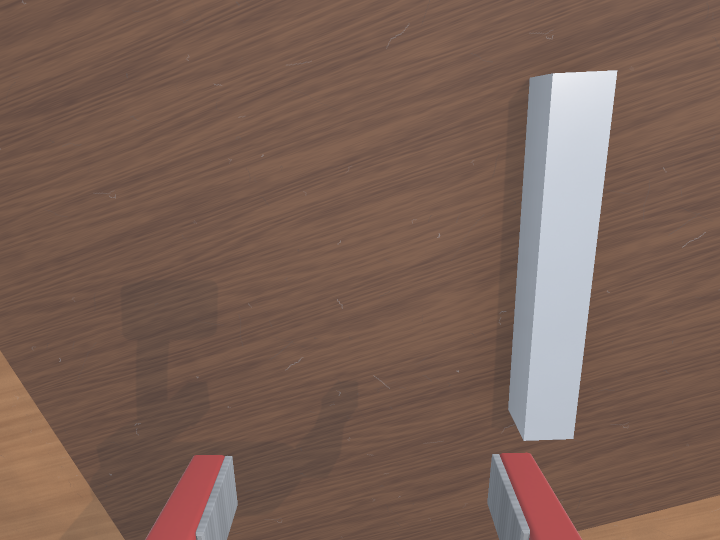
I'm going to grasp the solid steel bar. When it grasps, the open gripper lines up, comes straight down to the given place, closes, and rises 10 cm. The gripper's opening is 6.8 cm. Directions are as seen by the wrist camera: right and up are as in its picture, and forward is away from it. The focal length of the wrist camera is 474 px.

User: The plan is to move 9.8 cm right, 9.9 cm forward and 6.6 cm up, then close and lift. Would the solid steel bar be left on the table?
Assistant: No.

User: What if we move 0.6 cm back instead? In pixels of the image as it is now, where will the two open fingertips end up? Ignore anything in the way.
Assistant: [229, 489] and [495, 487]

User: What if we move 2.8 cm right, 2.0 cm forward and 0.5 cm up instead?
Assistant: [341, 435] and [560, 433]

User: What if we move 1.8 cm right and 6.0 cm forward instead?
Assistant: [321, 412] and [493, 411]

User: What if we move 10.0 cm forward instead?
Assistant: [290, 387] and [432, 386]
